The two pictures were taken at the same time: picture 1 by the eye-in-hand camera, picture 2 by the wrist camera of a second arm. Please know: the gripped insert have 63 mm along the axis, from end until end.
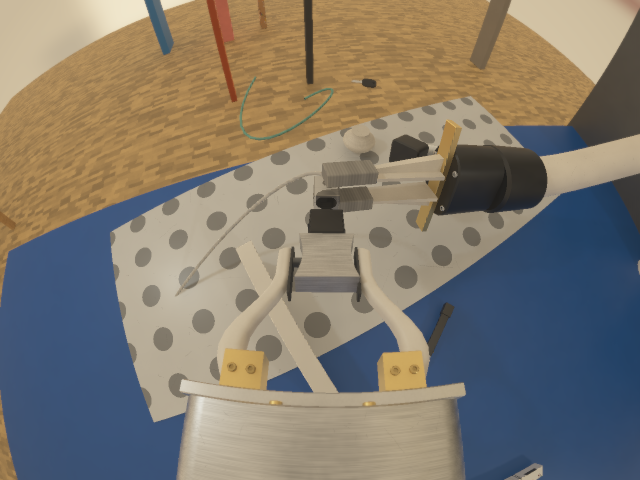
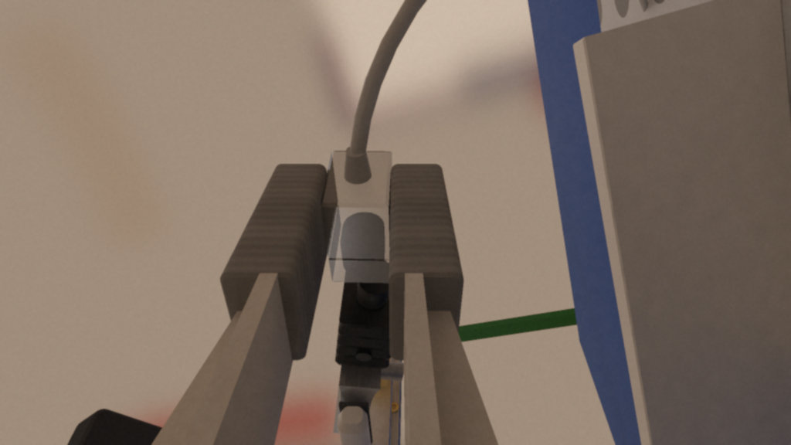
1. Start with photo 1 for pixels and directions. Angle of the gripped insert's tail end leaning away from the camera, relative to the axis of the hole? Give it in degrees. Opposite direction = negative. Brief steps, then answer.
If it were straight, the gripped insert would be seen about 41° from end-on
It's seen about 33° from end-on
Its tail end leans 41 - 33 = 8° nearer to the camera, so its tip points further from the camera
Final answer: -8

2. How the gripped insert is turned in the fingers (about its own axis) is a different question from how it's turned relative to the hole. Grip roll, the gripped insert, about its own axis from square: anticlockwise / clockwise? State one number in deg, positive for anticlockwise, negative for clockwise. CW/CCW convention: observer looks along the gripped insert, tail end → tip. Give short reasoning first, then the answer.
Across its tip, its midline runs from (317, 213) to (335, 213)
Square in the fingers, that would run from (317, 213) to (335, 213)
So it's rolled about 0°
Final answer: 0

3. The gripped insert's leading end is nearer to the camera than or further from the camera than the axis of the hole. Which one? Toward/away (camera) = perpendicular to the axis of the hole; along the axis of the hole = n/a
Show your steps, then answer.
Photo 1: tip at (326, 213), hole at (326, 202)
Photo 2: tip at (375, 275), hole at (364, 253)
Let g be the gap along the axis, d the offset away from photo 1's camera, and s the offset to the right in photo 1
s ≈ 0.0 mm
In photo 1 it looks 6.8 mm out along the axis: 0.63 g + 0.77 d = 6.8
In photo 2 it looks 2.2 mm across the axis (right is positive): 0.99 d - 0.15 s = 2.2
Solving: g = 8.1 mm, d = 2.2 mm
Final answer: further

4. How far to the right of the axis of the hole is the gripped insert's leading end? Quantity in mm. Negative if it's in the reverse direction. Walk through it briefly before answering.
Tip at (326, 213), hole at (326, 202)
Gap along the axis ≈ 8.0 mm
Pushed straight in, it lands at (326, 205)
Its miss has a component of 0.1 px to the left
Scale that way ≈ 1.47 px/mm
Offset = 0.1 / 1.47 = 0.1 mm
Final answer: -0.1

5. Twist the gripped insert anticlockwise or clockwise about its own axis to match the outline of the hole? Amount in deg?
0°

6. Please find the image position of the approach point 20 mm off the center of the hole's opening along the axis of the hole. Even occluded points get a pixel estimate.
(326, 223)

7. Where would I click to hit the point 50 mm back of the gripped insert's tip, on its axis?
(326, 265)

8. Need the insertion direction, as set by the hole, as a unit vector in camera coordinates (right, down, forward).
[0.02, -0.73, 0.68]

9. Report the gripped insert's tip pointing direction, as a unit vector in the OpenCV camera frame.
[0.01, -0.62, 0.78]

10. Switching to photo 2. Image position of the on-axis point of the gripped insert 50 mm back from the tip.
(358, 369)

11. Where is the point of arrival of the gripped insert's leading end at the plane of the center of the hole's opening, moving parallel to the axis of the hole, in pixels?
(373, 254)

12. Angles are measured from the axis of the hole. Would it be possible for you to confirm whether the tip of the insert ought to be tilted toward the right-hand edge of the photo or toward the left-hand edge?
It ought to be tilted toward the left-hand edge.

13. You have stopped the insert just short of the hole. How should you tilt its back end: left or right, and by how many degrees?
Right, 8°

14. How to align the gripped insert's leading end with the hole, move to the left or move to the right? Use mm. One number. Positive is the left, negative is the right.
2.2

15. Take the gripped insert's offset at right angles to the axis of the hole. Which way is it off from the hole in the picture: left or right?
Right
